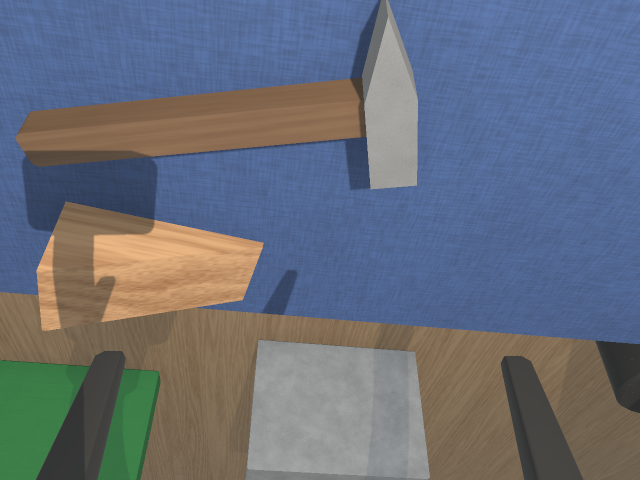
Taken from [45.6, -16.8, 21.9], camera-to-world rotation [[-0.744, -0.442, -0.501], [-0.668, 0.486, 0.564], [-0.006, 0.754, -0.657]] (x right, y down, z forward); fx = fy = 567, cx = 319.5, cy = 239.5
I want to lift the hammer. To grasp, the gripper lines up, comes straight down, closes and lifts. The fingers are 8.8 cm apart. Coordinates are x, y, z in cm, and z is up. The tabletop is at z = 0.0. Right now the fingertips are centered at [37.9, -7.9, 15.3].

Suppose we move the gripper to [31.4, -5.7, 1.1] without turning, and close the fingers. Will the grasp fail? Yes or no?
No
